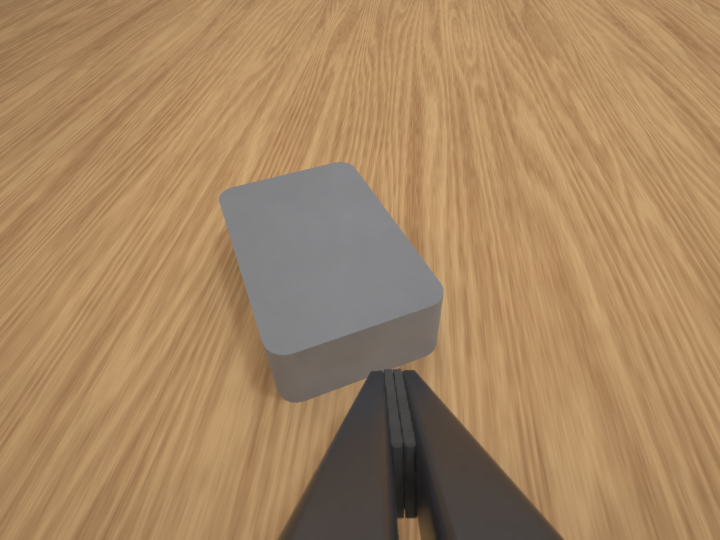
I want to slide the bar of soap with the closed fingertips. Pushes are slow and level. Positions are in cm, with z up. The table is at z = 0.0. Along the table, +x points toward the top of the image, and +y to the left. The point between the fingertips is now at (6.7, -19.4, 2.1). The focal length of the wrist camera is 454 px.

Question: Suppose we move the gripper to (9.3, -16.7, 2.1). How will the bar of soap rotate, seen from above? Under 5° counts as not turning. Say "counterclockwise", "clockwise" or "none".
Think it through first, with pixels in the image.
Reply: The push goes from (393, 395) to (306, 325).
In the image, it goes mostly left.
The center of mass is at (321, 263). Projected to the push's height, it's at (319, 250).
The push's line passes below the center of mass.
Pushing left, below the center of mass, turns it clockwise.
Answer: clockwise

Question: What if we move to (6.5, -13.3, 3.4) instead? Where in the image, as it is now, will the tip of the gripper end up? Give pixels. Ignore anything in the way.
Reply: (164, 379)

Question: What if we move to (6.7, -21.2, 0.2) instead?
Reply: (451, 425)

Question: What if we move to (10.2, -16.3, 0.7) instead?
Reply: (302, 328)

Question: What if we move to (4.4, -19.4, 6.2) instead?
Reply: (403, 390)

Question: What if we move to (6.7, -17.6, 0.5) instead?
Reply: (334, 423)

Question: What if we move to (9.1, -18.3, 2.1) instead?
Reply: (354, 328)

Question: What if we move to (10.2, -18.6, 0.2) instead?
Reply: (366, 336)

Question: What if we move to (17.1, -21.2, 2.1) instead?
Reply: (422, 184)
